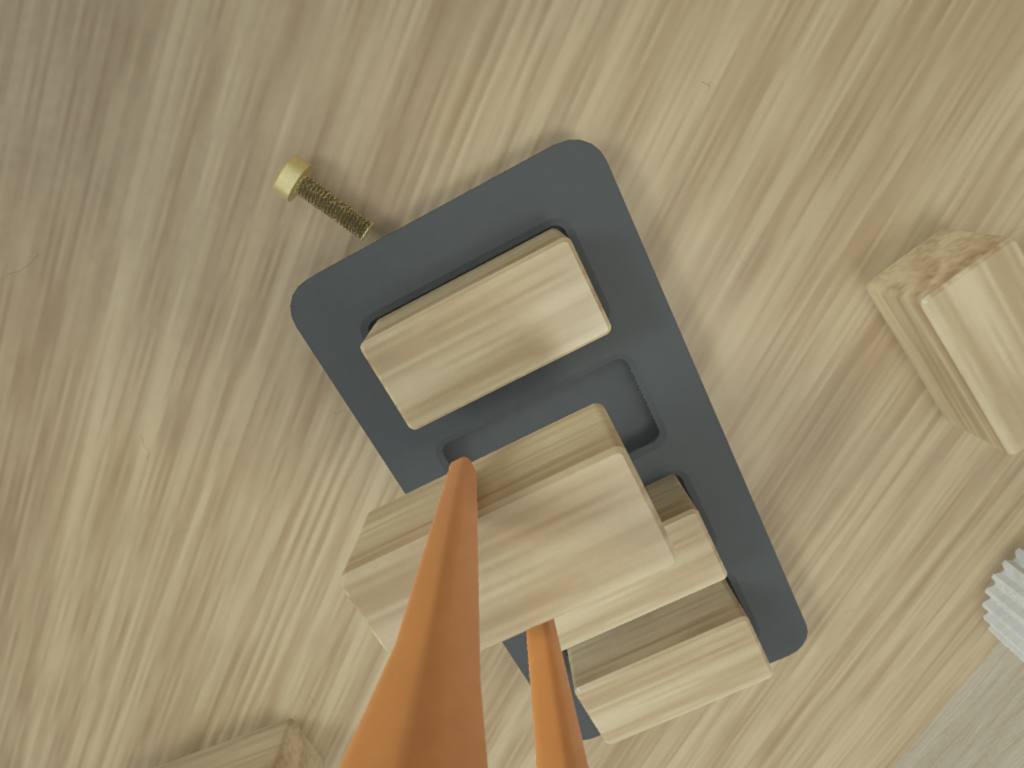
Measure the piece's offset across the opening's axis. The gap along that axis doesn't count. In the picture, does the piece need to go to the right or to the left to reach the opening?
It needs to go to the right.
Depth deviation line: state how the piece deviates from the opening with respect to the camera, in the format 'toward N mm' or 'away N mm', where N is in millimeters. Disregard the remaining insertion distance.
toward 8.2 mm
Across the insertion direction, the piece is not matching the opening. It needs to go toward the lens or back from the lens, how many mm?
Back from the lens, 8.2 mm.
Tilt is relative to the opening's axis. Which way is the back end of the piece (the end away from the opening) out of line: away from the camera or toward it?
Toward it
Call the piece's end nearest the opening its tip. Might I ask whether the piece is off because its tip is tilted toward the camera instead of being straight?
No
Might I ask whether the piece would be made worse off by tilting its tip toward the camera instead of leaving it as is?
No
